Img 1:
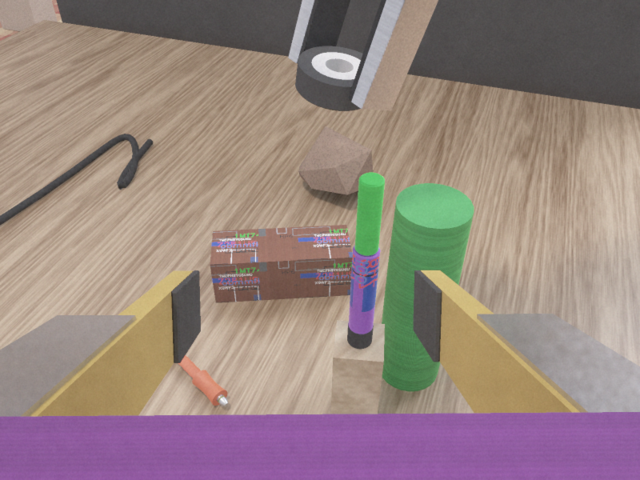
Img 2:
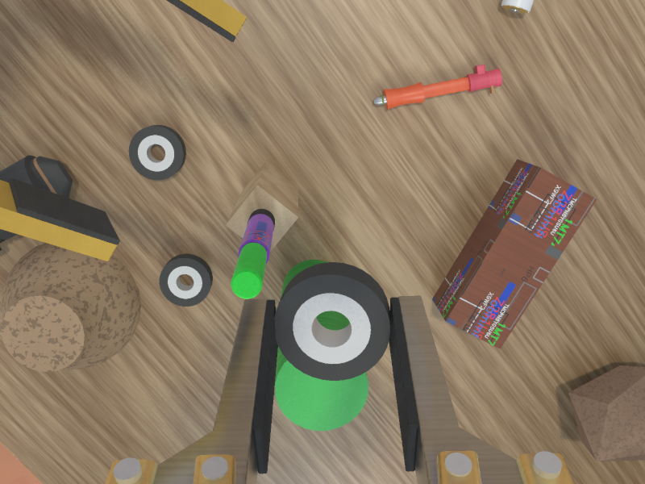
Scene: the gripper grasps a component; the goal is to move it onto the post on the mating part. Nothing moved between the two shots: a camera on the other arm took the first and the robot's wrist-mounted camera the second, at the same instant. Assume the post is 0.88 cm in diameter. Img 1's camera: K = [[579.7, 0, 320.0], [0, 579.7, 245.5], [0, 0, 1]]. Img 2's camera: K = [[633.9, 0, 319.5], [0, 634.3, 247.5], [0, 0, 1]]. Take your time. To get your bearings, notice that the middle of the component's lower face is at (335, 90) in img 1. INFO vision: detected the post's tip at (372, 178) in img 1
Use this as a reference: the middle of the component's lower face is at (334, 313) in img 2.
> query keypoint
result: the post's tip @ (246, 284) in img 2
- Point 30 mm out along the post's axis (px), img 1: (378, 95)
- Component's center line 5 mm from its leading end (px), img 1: (337, 77)
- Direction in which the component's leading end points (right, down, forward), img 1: [-0.13, 0.71, 0.69]
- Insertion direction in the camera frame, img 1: [-0.01, 0.77, 0.64]
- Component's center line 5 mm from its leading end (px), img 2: (332, 321)
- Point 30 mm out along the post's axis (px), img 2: (236, 324)
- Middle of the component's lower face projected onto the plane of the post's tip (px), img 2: (329, 284)
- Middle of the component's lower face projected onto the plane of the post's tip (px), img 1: (333, 148)
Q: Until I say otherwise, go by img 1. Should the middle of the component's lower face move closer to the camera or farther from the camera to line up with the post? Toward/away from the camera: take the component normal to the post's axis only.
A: Closer
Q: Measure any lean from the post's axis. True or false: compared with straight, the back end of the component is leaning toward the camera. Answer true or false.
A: true
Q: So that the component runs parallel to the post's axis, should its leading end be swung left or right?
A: Right
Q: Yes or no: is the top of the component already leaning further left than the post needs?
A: no
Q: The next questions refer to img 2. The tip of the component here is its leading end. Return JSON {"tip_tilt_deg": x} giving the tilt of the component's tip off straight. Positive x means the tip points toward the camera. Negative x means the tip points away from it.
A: {"tip_tilt_deg": 4}
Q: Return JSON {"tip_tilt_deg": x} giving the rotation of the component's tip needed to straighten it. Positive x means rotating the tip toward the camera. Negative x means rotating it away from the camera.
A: {"tip_tilt_deg": -4}
